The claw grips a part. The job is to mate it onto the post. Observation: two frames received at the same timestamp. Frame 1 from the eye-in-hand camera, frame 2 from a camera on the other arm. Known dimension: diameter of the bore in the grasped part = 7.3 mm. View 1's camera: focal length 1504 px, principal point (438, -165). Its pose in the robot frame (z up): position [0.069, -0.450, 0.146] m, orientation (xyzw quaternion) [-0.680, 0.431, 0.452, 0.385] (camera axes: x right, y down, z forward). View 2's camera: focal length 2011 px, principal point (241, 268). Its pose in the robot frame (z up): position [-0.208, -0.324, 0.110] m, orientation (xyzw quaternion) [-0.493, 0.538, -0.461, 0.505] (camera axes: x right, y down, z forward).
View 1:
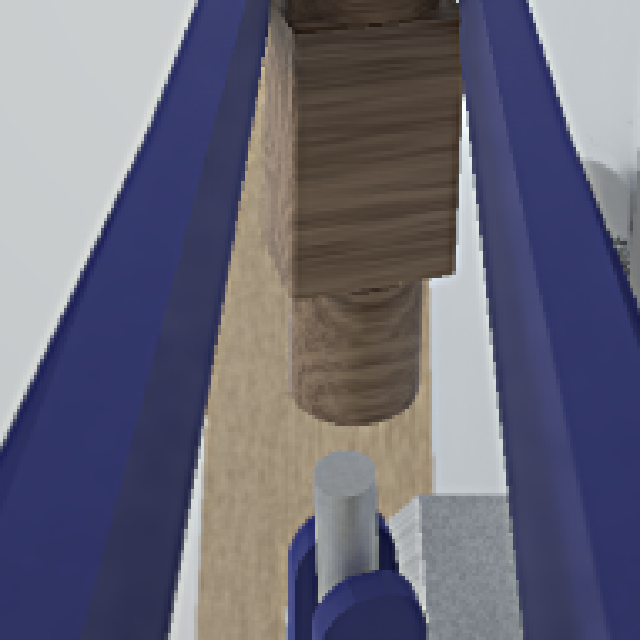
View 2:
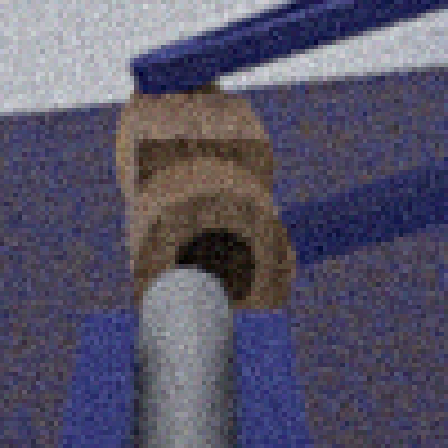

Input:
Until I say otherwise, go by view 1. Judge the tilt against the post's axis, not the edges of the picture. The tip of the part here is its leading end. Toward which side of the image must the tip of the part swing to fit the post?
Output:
Right
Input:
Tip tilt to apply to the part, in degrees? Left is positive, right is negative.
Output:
-3°
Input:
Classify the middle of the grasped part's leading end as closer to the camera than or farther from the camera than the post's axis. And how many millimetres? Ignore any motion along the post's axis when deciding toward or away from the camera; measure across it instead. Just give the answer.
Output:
2.3 mm closer
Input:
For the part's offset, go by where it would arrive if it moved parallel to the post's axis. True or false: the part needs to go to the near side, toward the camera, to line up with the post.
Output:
False
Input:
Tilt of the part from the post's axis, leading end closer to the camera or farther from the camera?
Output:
closer
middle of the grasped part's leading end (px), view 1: (354, 385)
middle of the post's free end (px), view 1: (344, 473)
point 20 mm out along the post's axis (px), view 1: (338, 325)
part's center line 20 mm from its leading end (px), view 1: (358, 218)
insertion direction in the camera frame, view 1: [0.01, 0.94, 0.34]
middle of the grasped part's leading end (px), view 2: (215, 268)
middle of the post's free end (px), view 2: (185, 310)
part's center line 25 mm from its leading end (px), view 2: (198, 210)
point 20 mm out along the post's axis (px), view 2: (186, 239)
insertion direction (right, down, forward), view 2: [0.02, 0.30, -0.95]
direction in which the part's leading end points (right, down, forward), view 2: [0.08, 0.23, -0.97]
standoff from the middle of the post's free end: 13.9 mm
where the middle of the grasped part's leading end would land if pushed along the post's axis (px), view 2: (217, 320)
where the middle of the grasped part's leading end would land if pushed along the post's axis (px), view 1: (357, 487)
